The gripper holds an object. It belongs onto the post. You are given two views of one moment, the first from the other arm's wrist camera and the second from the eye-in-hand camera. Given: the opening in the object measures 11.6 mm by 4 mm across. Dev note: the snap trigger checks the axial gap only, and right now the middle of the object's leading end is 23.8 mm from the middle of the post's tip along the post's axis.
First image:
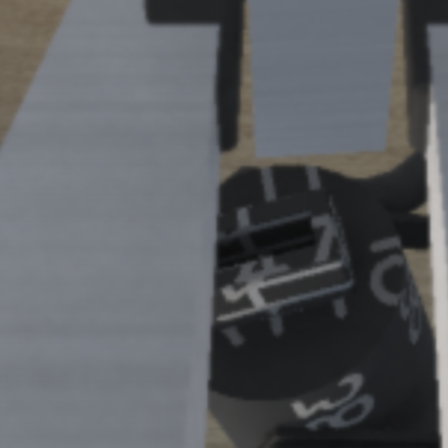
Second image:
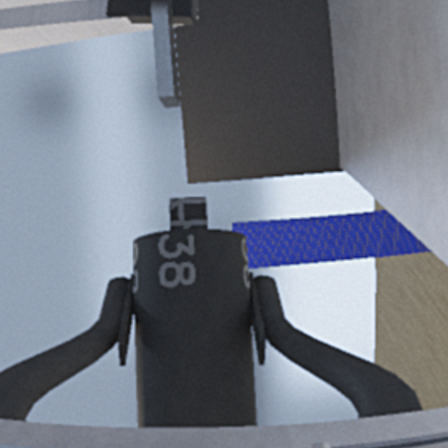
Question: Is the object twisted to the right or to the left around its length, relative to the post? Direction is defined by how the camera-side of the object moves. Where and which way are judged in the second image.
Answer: Right
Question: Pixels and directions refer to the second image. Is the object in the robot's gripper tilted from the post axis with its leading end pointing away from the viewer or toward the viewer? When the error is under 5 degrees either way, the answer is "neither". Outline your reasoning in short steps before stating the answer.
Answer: If it were straight, the object would be seen about 87° from end-on
It's seen about 75° from end-on
Its tail end leans 87 - 75 = 12° toward the viewer, so its leading end points away from the viewer
So: Away
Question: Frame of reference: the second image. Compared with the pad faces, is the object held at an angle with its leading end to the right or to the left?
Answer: Left
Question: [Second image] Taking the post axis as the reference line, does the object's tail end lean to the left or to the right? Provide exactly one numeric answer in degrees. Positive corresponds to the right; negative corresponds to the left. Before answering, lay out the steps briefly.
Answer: Leading end at (188, 206)
50 mm back along its center line: (197, 423)
If it were straight, that would be at (206, 413)
The difference has a component of 10.1 px to the left
At about 4.42 px/mm, that's 10.1 / 4.42 = 2.3 mm
Its tail end leans asin(2.3 / 50) = 3° that way, so its leading end points to the right
So: -3
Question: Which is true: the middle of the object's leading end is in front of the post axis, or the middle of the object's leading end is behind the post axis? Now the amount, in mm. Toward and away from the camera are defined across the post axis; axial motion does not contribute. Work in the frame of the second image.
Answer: 5.6 mm behind
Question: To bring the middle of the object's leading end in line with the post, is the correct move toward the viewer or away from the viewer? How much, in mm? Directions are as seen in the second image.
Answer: 5.6 mm toward
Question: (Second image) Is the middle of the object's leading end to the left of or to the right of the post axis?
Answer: Right
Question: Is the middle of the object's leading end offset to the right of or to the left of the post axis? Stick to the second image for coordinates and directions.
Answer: Right
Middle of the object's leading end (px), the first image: (257, 241)
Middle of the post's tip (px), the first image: (318, 135)
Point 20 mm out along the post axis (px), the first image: (316, 236)
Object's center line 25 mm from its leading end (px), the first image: (308, 338)
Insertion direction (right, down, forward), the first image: [0.01, -0.62, -0.79]
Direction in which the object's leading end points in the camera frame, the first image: [-0.20, -0.61, -0.77]
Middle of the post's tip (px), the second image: (169, 102)
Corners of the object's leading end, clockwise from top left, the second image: (168, 197), (206, 195), (205, 213), (171, 215)
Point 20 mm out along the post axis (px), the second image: (176, 188)
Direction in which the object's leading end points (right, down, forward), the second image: [-0.04, -0.92, 0.39]
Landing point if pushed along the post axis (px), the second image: (179, 106)
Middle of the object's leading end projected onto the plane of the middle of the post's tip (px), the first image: (251, 122)
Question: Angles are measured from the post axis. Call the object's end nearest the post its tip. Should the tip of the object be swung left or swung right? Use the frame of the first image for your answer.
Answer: It should be swung right.
